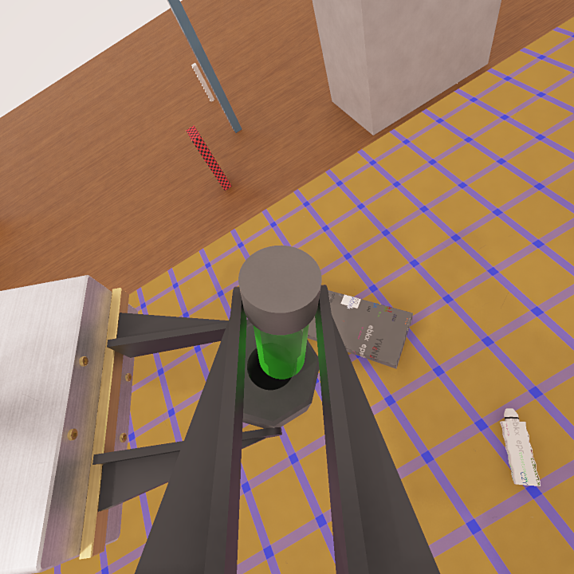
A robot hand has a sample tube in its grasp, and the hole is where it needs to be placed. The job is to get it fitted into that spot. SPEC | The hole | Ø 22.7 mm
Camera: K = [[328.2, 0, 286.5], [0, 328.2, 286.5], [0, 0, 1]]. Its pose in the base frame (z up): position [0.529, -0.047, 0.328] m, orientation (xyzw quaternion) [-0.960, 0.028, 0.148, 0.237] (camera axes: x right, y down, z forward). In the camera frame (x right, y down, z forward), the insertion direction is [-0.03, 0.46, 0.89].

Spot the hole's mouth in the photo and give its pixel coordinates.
(270, 365)

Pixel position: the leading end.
(281, 357)

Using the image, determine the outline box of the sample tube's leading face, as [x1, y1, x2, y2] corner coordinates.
[261, 338, 302, 377]

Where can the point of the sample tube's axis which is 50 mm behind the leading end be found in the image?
(280, 301)

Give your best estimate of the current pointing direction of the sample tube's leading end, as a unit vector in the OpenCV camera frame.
[0.00, 0.56, 0.83]

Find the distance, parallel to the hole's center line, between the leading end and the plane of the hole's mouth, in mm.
Unclear when looking along the axis: roughly 0 to 14 mm. A side view would settle it.

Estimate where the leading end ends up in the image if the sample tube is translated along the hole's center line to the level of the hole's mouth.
(281, 359)

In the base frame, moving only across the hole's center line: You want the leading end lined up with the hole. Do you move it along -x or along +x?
-x

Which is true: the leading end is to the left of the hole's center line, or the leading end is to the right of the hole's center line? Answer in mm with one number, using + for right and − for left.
5.2

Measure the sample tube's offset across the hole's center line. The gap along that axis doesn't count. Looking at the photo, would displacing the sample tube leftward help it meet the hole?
Yes

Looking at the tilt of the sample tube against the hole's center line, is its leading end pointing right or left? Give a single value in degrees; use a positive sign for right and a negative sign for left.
1.2

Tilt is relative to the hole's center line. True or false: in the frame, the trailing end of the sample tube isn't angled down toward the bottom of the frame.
True

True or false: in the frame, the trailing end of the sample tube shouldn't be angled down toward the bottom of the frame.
False

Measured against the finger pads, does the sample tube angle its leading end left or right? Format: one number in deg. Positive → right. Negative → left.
0.0

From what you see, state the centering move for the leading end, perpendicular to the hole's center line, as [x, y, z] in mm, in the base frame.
[-4.9, -3.1, 1.7]

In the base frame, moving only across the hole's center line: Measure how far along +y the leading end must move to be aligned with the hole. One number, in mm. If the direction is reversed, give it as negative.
-3.1

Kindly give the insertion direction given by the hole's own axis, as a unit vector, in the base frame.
[-0.32, 0.00, -0.95]

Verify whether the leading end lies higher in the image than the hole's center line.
yes
